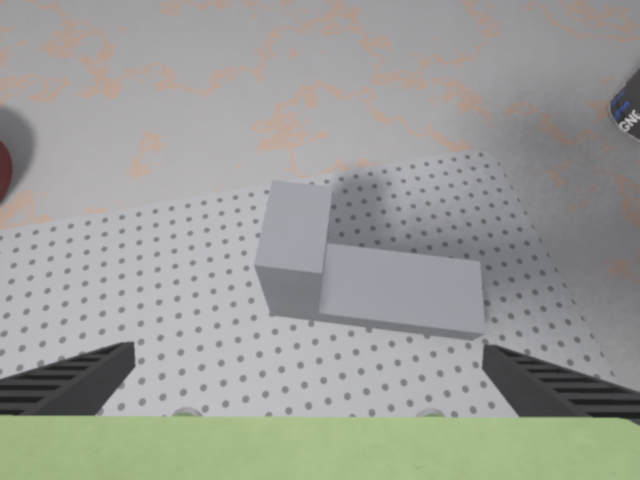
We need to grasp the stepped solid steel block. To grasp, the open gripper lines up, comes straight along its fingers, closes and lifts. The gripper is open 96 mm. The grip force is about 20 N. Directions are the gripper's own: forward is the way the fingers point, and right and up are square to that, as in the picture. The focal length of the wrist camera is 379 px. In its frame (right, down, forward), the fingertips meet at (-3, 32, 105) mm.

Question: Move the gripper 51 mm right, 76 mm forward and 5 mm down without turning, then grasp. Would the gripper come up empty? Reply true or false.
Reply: true

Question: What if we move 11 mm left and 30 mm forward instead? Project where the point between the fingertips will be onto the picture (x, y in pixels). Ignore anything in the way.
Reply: (279, 317)

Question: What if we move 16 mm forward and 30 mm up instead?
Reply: (312, 240)

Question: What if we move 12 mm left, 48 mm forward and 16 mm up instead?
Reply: (280, 263)

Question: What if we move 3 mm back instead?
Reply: (310, 360)

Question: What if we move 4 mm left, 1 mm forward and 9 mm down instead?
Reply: (295, 384)

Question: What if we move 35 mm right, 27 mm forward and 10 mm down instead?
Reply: (409, 349)

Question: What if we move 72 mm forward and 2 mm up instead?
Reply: (311, 282)
